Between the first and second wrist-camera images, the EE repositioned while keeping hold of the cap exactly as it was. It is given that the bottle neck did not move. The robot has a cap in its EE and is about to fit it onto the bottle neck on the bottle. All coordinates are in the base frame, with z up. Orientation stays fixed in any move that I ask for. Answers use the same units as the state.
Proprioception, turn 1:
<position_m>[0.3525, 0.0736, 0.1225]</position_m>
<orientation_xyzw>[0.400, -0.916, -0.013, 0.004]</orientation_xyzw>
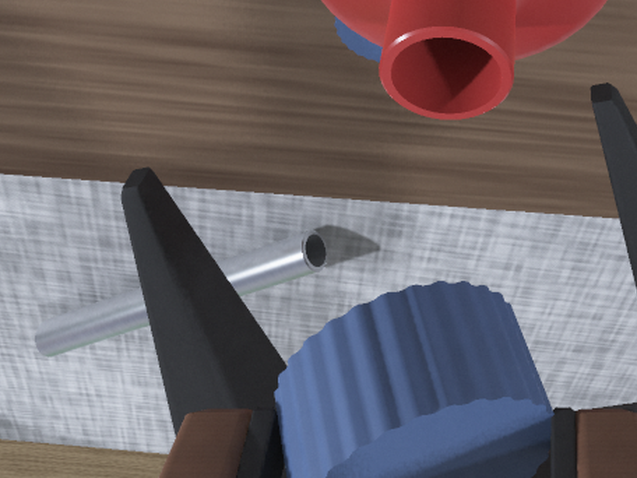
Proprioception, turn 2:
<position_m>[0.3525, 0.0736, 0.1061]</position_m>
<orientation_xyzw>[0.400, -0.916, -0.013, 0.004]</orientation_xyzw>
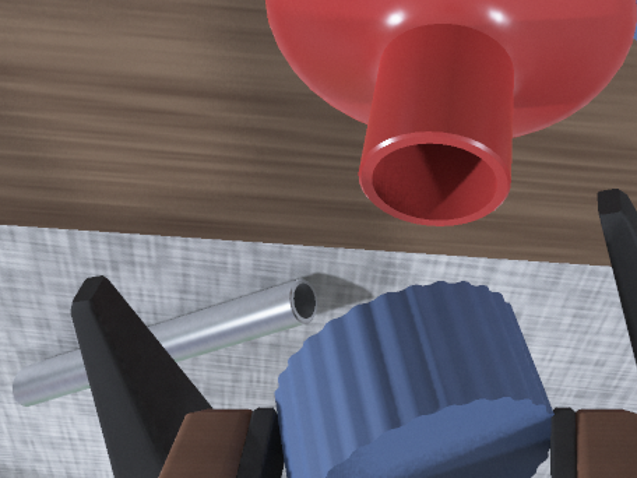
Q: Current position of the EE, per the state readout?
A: [0.3525, 0.0736, 0.1061]
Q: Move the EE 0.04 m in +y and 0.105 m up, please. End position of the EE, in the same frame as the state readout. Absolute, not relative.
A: [0.3525, 0.1136, 0.2111]
